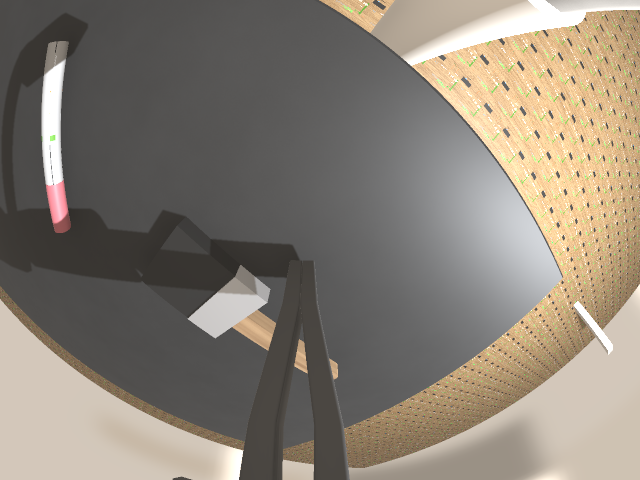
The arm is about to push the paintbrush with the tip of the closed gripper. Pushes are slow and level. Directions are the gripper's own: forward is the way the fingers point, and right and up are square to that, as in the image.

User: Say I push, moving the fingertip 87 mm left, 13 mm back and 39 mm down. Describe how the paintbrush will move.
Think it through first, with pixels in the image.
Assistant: The push goes from (303, 272) to (190, 312).
In the image, it goes mostly left.
The center of mass is at (233, 310).
The push's line passes above the center of mass.
Pushing left, above the center of mass, turns it counterclockwise.
Answer: It slides, and turns counterclockwise by about 25° (seen from above).
